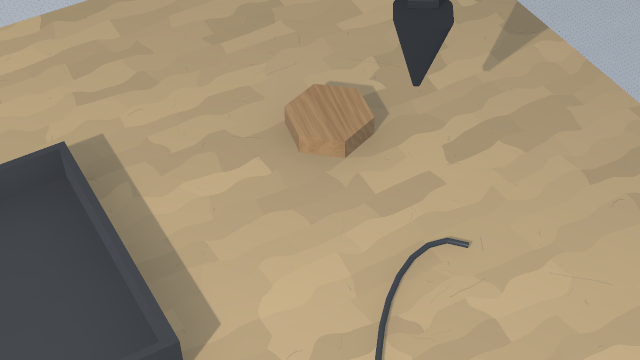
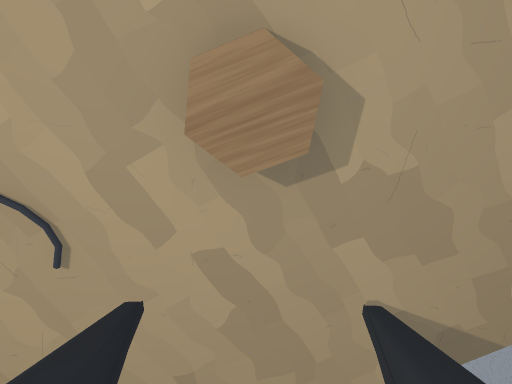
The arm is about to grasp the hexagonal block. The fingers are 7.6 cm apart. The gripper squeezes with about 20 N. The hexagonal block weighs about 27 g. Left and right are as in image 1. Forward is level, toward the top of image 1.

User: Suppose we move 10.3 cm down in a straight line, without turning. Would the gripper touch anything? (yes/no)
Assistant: yes
